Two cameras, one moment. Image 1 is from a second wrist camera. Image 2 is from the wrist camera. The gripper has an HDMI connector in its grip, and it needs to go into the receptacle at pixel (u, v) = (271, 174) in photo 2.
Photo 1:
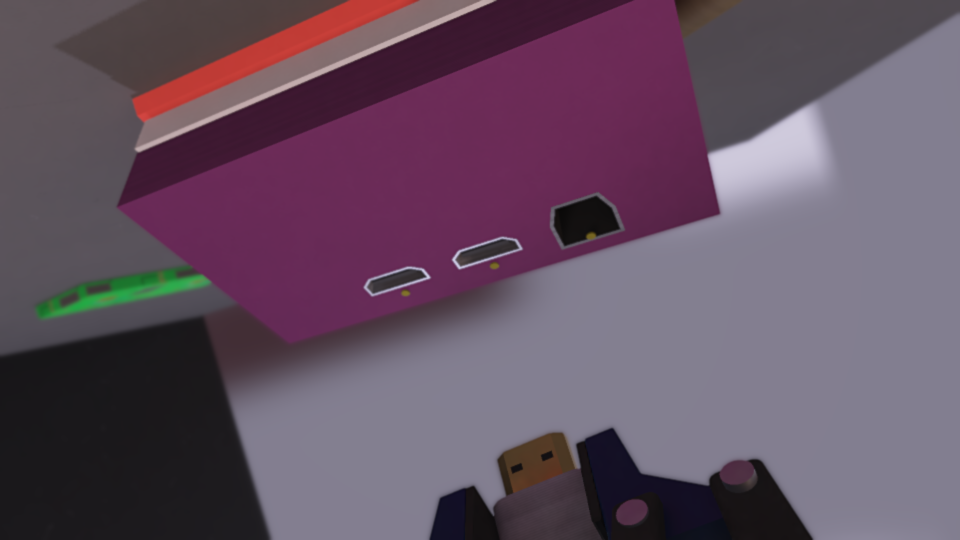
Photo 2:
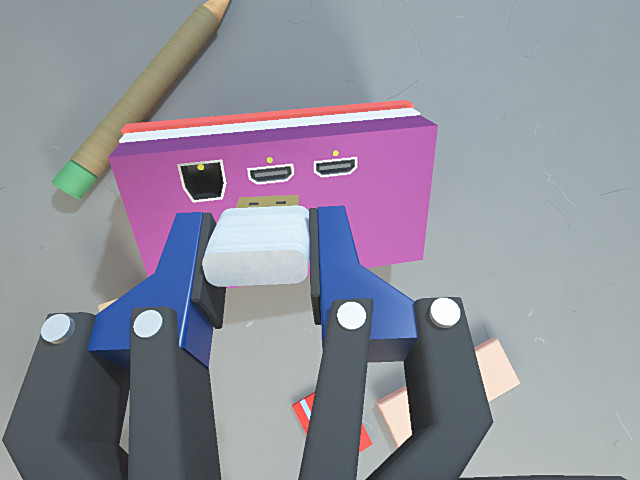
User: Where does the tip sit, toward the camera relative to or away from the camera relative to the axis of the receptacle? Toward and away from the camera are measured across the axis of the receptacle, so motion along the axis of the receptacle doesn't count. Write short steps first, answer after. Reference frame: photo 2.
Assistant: Photo 2: tip at (270,204), receptacle at (271,174)
Photo 1: tip at (529,445), receptacle at (485,251)
Let g be the gap along the axis, d the offset away from photo 2's camera, and s the offset to the right in photo 2
s ≈ -2.0 mm
In photo 2 it looks 6.8 mm out along the axis: 0.36 g + 0.93 d + 0.02 s = 6.8
In photo 1 it looks 37.5 mm out along the axis: 0.77 g - 0.58 d + 0.27 s = 37.5
Solving: g = 42.5 mm, d = -9.1 mm
Answer: Toward
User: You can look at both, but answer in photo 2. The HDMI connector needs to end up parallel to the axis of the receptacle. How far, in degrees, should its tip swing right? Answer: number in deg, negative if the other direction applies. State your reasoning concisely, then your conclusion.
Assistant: Tip at (270,204)
20 mm back along its center line: (260,247)
If it were straight, that would be at (278,247)
The difference has a component of 17.9 px left
At about 5.16 px/mm, that's 17.9 / 5.16 = 3.5 mm
Its back end leans asin(3.5 / 20) = 10° that way, so its tip points right
Answer: -10
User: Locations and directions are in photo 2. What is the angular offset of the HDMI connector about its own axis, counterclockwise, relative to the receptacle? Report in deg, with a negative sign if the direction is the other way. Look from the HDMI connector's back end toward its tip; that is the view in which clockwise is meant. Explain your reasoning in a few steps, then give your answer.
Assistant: Across its tip, its midline runs from (241,205) to (299,202)
Matched to the receptacle, that would run from (241,205) to (299,202)
So it's rolled about 0°
Answer: 0
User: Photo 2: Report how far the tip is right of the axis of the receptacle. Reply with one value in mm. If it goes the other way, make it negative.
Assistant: -2.0
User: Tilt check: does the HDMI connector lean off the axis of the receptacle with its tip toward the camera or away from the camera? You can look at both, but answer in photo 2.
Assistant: Away
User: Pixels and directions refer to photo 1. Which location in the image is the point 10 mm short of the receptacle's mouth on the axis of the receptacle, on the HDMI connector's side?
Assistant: (488,287)
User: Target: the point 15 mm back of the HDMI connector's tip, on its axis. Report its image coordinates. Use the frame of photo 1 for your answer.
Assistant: (552,521)
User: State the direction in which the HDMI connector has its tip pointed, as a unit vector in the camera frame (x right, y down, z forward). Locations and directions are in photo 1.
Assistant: [-0.22, -0.73, 0.65]
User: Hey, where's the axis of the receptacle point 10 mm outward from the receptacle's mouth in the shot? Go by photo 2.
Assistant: (273,185)
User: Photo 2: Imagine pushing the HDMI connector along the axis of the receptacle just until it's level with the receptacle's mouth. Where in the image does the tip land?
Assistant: (260,149)
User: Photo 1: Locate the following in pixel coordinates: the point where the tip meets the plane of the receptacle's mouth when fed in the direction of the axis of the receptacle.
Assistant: (511,270)
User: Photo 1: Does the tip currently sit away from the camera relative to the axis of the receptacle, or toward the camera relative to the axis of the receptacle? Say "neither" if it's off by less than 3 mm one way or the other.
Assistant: Away
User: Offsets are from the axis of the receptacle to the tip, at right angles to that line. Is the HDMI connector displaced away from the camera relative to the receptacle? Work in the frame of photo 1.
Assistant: Yes
